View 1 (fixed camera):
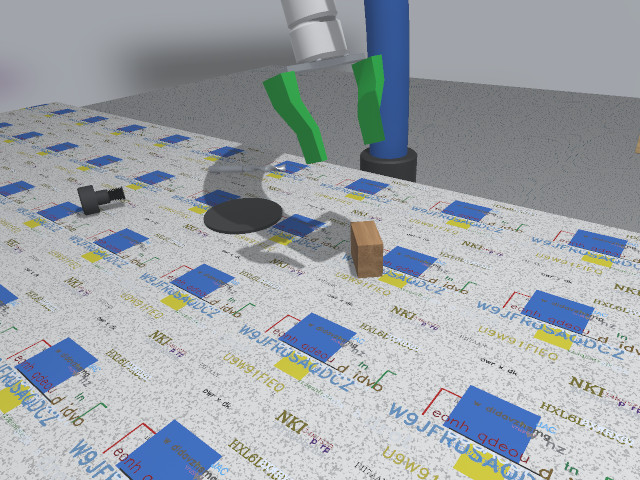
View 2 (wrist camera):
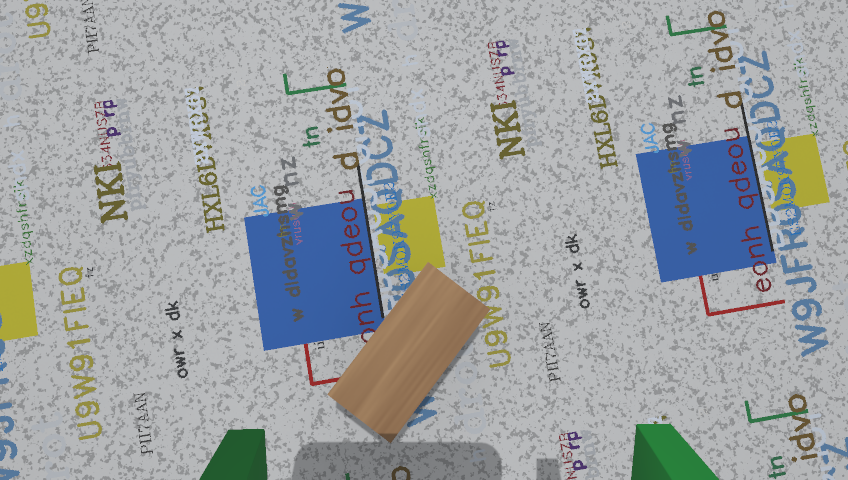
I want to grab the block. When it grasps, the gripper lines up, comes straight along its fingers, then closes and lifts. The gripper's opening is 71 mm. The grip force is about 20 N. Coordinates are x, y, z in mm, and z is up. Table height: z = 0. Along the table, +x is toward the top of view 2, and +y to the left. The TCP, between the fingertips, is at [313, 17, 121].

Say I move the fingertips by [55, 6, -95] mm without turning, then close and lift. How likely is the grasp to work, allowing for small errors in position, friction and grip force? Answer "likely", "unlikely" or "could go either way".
unlikely

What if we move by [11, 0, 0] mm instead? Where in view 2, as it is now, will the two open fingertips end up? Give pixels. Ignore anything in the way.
[269, 422] and [629, 418]

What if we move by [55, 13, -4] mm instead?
[215, 203] and [558, 203]
